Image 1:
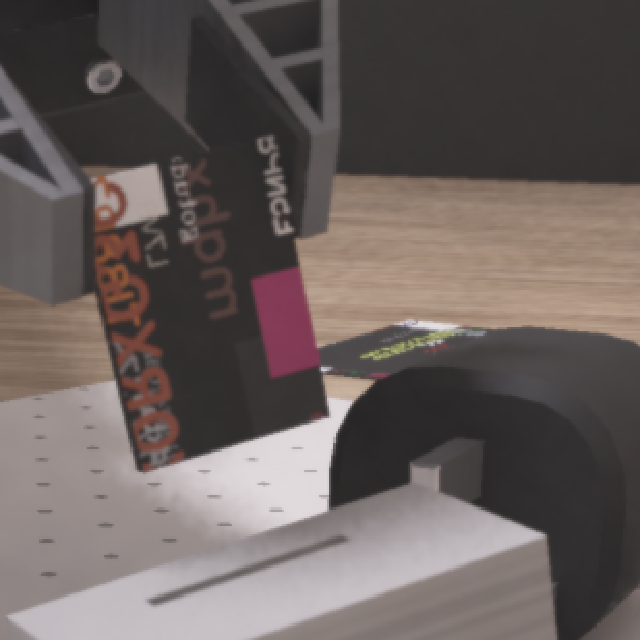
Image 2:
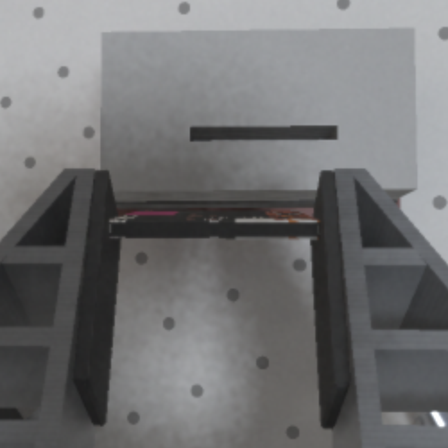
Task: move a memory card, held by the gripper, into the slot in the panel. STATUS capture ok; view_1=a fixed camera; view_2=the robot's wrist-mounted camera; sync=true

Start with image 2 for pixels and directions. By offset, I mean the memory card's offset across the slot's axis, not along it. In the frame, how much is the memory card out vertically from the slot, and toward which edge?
14.6 mm, toward the bottom edge
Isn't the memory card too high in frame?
No
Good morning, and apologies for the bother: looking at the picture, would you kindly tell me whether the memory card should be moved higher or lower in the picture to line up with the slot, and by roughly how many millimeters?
Higher, by 14.6 mm
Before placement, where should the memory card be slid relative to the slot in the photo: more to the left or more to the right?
It should be slid more to the right.
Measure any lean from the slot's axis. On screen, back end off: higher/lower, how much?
Lower, 7°
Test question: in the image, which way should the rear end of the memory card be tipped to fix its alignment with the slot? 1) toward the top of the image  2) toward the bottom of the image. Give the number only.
1
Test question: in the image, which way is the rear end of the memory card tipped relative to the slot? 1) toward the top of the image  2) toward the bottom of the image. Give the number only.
2
